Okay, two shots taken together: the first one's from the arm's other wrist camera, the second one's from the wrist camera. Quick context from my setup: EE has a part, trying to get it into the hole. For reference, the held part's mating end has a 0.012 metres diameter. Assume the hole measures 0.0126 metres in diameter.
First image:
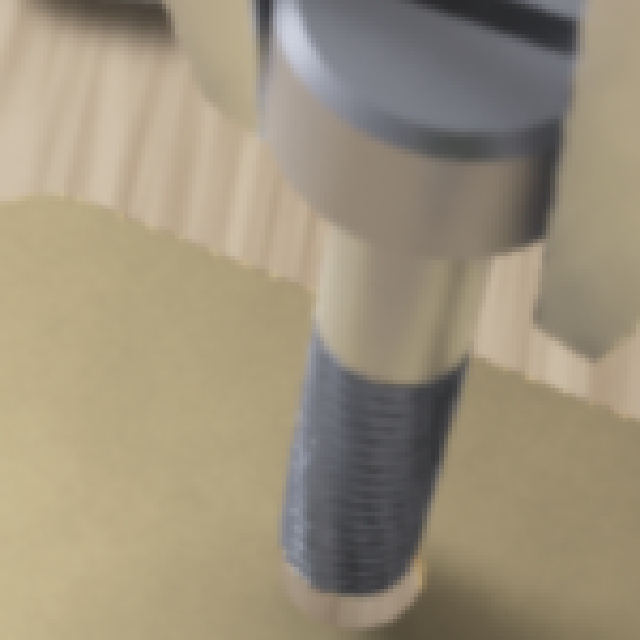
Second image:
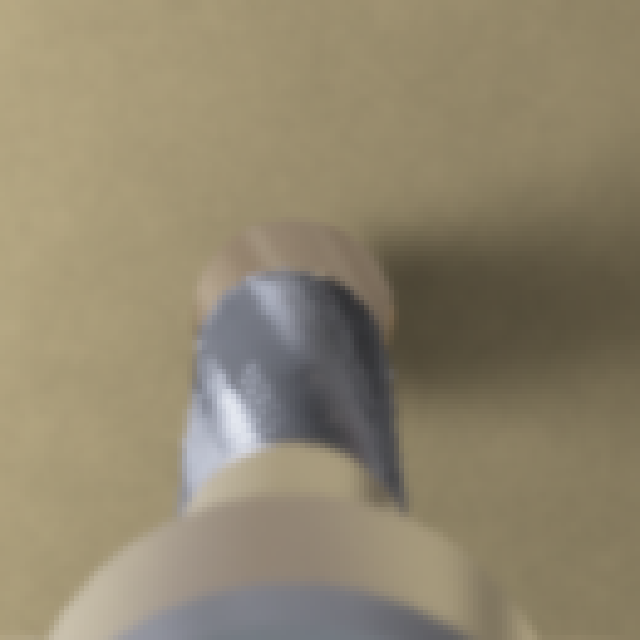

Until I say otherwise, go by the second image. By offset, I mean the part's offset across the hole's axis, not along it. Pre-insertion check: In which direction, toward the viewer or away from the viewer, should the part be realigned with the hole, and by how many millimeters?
Toward the viewer, 1.1 mm
